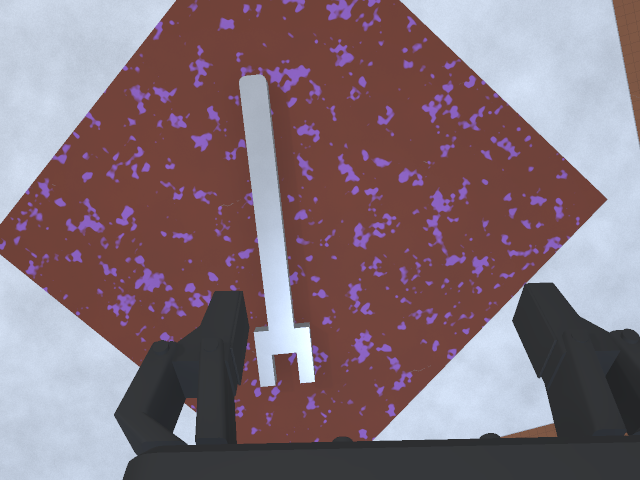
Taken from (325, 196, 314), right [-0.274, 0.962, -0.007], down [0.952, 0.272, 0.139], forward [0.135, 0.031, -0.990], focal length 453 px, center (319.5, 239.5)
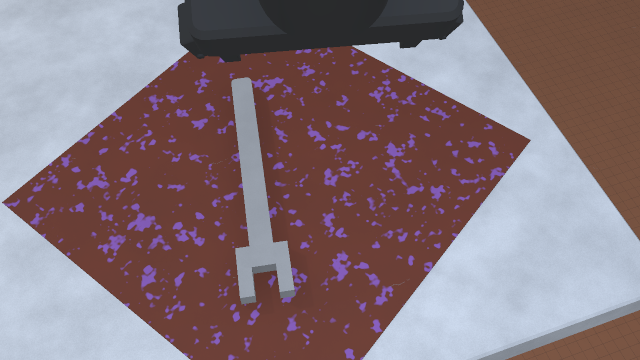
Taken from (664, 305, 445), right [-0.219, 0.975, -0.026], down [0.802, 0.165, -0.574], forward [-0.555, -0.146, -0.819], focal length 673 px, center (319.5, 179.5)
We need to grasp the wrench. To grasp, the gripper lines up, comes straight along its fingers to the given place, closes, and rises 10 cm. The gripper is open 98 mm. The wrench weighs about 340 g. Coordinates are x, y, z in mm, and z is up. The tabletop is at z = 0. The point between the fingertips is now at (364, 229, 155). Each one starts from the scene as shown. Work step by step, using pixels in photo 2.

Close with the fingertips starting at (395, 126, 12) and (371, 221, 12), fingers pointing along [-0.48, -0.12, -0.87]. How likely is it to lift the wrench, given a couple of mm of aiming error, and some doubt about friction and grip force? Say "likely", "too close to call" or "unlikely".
Open fingertips: (187, 184) and (312, 179)
Their height above the table: 12 mm
Way in: clear.
The fingers overlap it by 4 mm from their tips.
Width at the pads: 18 mm
Once gripped, the pads press on it about 10° from head-on.
Weight: about 340 g
Center of mass: (254, 187)
The pads can hold that.
Answer: likely

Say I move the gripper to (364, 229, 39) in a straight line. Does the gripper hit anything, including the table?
Path of the gripper's tip: (319, 39) to (323, 153)
Height above the table: 155 mm to 39 mm
Nothing is in the way.
Answer: No

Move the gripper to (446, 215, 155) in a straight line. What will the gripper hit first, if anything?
Path of the gripper's tip: (319, 39) to (262, 137)
Height above the table: 155 mm to 155 mm
Nothing is in the way.
Answer: Nothing

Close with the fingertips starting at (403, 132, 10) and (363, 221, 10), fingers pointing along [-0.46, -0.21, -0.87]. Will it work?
Open fingertips: (192, 194) and (315, 172)
Their height above the table: 10 mm
Way in: clear.
The fingers overlap it by 6 mm from their tips.
Width at the pads: 17 mm
Once gripped, the pads press on it head-on.
Weight: about 340 g
Center of mass: (254, 187)
The pads can hold that.
Answer: Yes.

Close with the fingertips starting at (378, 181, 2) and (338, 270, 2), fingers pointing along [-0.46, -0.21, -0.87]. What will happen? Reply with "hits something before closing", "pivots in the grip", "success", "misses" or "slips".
Open fingertips: (262, 185) and (380, 163)
Their height above the table: 2 mm
Way in: a finger hits the wrench at (262, 195).
Answer: hits something before closing

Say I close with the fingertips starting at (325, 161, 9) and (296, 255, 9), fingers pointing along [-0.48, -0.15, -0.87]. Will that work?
Open fingertips: (255, 126) and (371, 116)
Their height above the table: 9 mm
Way in: a finger hits the wrench at (253, 136).
Answer: No.

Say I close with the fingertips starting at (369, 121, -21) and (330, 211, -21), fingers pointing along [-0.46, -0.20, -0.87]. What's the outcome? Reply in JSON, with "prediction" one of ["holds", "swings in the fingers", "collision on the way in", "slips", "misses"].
Open fingertips: (199, 180) and (312, 161)
Their height above the table: -21 mm
Way in: a finger hits the table at (195, 188).
Answer: {"prediction": "collision on the way in"}

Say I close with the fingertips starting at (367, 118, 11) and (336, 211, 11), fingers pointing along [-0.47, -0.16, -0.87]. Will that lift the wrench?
Open fingertips: (189, 155) and (309, 143)
Their height above the table: 11 mm
Way in: clear.
The fingers overlap it by 5 mm from their tips.
Width at the pads: 17 mm
Once gripped, the pads press on it about 5° from head-on.
Weight: about 340 g
Center of mass: (254, 187)
The pads can hold that.
Answer: Yes.
